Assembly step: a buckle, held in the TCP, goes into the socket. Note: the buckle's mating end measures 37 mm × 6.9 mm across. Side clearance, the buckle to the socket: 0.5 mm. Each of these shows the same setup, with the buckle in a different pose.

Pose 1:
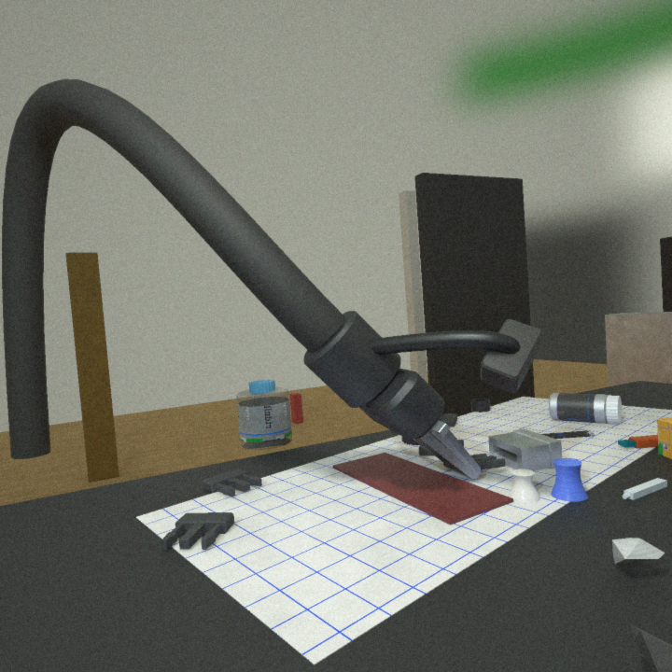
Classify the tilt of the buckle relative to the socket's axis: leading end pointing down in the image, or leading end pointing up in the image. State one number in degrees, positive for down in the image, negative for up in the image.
2
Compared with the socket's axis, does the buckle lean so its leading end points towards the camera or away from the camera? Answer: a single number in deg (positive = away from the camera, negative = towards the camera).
1
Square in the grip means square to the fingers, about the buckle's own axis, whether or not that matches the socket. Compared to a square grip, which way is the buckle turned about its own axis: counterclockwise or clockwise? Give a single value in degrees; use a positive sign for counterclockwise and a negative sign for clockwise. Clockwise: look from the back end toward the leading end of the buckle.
5
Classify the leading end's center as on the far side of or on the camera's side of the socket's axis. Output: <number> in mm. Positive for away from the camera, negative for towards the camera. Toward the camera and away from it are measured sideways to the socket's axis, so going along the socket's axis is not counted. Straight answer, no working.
1
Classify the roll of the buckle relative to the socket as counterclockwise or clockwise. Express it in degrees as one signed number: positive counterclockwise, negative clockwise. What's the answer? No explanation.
5
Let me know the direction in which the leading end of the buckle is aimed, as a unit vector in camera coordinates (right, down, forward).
[0.96, -0.05, 0.28]

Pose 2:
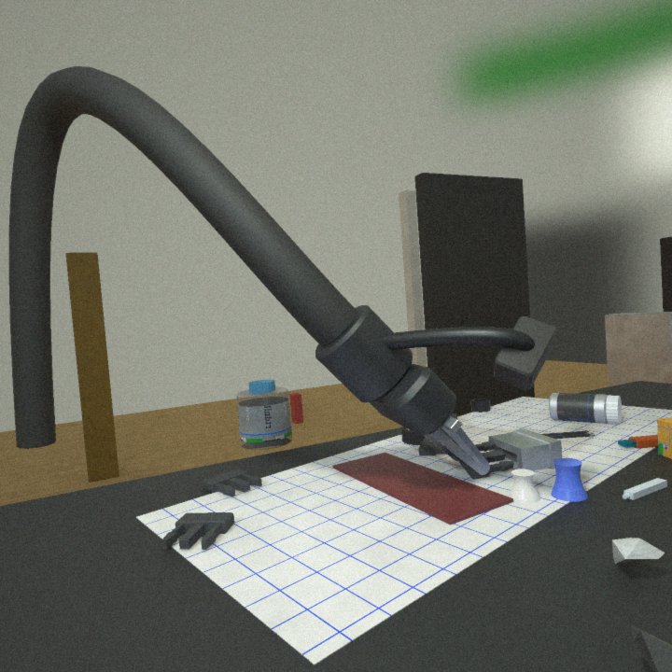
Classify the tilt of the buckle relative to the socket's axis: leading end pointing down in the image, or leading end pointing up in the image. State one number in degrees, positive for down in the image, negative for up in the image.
0
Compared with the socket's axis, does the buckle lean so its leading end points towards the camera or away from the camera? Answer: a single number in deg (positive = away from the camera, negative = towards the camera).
0
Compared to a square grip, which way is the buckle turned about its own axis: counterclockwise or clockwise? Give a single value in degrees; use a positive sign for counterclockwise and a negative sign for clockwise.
-23
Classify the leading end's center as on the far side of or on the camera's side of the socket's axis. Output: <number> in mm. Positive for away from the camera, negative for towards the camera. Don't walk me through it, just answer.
-2
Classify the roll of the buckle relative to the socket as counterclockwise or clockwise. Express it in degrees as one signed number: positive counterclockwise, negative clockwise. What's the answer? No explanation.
-23
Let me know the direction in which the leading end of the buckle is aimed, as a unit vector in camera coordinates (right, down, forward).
[0.96, -0.08, 0.28]

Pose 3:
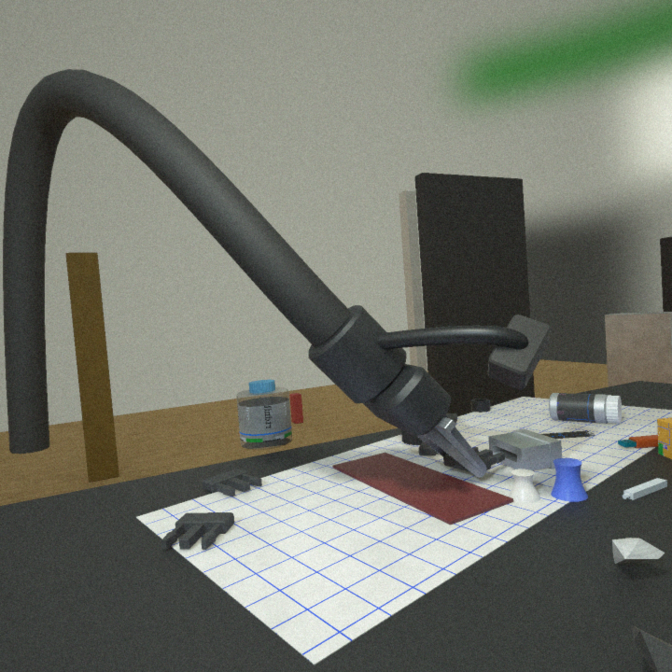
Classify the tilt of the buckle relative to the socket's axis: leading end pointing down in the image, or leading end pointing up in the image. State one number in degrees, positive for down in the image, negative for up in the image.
-7
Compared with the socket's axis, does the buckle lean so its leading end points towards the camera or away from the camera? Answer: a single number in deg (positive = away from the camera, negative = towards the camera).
20
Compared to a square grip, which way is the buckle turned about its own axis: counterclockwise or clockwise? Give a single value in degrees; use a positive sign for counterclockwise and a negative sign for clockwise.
0
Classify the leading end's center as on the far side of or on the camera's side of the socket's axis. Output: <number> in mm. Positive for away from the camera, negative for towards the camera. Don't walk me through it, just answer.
6
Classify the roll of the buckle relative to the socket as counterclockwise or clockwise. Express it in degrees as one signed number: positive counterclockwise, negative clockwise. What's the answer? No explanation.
0
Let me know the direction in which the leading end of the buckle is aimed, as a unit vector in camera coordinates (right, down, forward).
[0.79, -0.10, 0.61]

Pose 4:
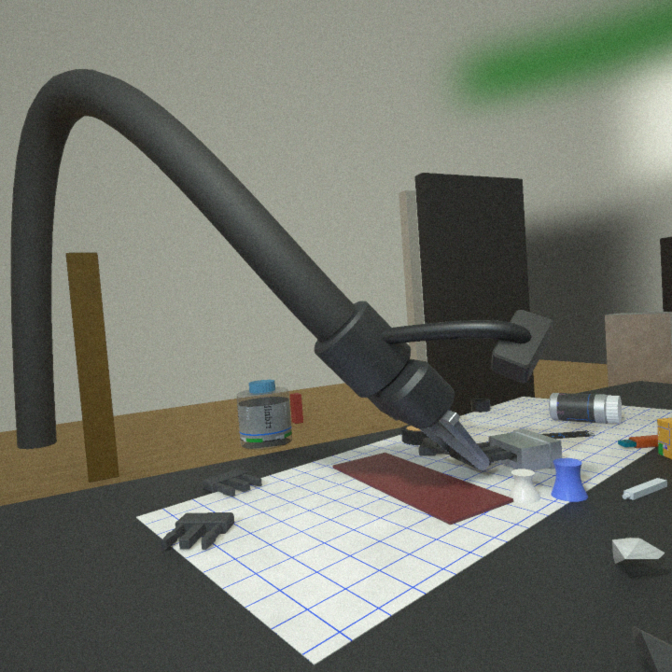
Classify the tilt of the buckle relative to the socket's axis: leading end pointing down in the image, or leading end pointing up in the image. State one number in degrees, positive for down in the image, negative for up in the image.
-2
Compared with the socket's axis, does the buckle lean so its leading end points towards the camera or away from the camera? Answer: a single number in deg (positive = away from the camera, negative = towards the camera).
7
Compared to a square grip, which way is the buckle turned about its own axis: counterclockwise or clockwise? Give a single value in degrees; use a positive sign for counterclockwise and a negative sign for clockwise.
-3
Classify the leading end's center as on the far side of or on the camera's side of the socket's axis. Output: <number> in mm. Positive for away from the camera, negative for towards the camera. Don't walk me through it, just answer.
3
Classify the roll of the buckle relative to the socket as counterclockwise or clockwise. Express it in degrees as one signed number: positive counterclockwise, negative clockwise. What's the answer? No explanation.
-3
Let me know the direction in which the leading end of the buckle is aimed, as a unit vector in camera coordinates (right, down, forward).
[0.91, -0.07, 0.40]

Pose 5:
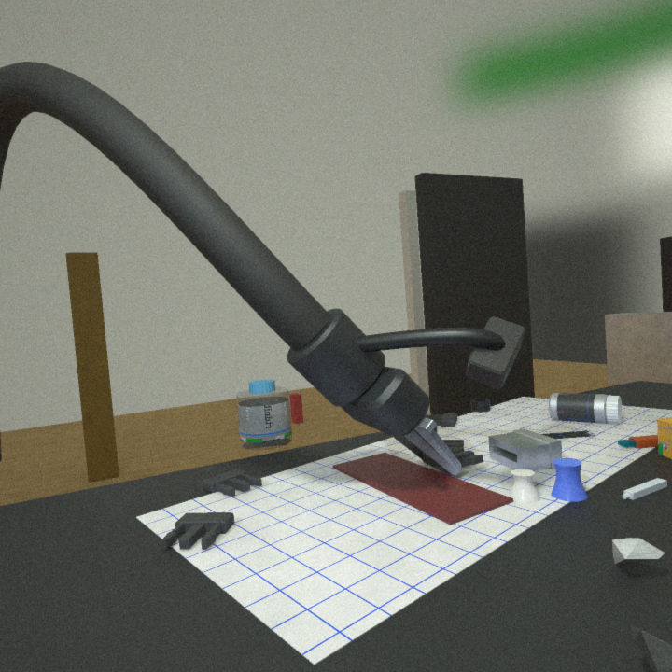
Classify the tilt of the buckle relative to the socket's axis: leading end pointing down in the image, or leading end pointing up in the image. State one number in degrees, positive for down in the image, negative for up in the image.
-2
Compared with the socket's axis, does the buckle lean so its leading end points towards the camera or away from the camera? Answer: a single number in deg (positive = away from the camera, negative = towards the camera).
5
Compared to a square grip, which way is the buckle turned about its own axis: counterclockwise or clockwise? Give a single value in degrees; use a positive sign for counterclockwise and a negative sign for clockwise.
0
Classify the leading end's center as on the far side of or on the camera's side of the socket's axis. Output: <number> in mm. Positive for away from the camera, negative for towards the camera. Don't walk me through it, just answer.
13
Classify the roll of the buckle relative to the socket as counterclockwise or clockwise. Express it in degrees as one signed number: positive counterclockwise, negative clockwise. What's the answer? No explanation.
0
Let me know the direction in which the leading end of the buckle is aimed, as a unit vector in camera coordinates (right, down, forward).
[0.92, -0.09, 0.37]

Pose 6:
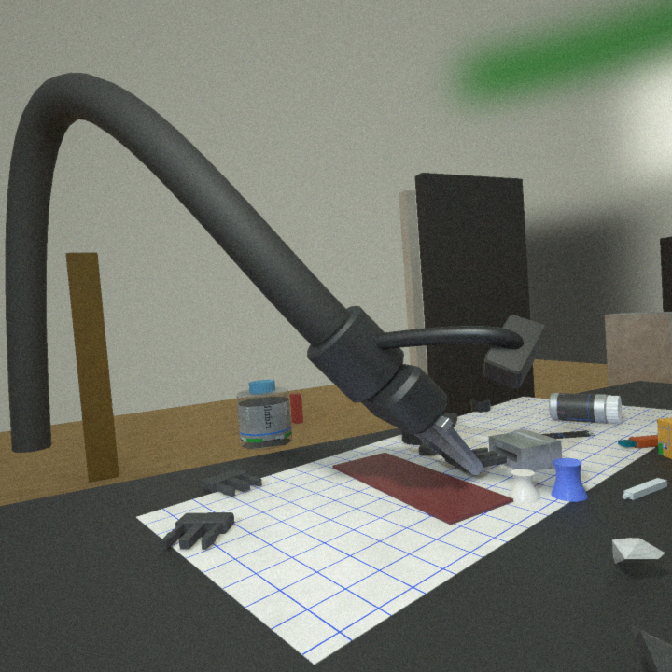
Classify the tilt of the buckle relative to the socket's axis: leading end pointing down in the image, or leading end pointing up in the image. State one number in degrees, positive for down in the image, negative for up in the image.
0
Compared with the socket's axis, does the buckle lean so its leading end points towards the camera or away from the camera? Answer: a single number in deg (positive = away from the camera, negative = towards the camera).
0
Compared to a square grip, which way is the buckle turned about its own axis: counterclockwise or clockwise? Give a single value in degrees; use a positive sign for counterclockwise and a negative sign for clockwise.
0
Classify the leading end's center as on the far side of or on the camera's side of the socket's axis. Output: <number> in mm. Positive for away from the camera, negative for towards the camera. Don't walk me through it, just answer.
0
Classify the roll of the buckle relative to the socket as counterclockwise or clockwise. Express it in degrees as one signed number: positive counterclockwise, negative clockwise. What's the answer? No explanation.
0
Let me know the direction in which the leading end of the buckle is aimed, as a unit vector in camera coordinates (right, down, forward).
[0.96, -0.08, 0.28]

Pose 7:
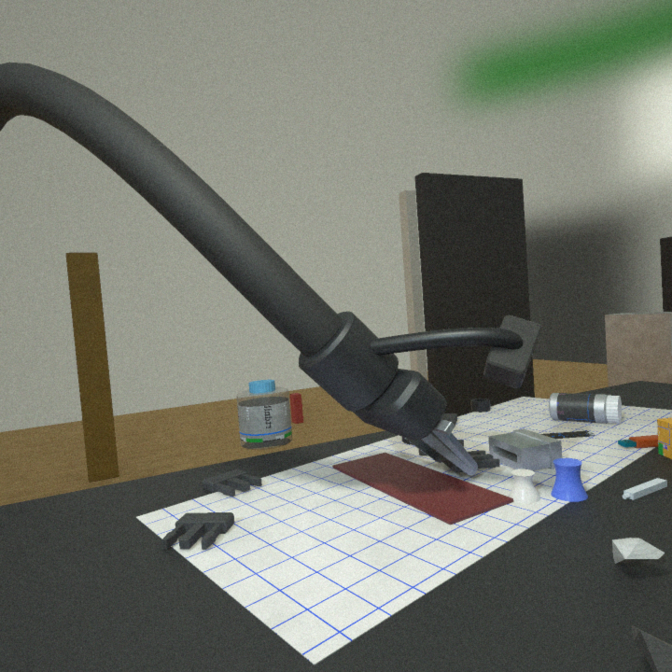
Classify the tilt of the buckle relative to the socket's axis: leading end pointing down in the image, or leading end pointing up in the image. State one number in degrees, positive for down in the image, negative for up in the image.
5
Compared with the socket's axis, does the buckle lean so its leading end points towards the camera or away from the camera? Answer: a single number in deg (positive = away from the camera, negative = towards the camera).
-7
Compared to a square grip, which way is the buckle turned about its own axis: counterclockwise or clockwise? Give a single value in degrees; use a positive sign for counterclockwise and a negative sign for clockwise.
-1
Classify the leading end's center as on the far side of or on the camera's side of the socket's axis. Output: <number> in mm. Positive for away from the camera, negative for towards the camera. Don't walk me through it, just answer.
-2
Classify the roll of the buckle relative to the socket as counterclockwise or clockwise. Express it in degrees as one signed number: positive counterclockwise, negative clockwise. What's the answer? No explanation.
0
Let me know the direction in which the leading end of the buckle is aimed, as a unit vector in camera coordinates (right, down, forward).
[0.99, -0.04, 0.14]
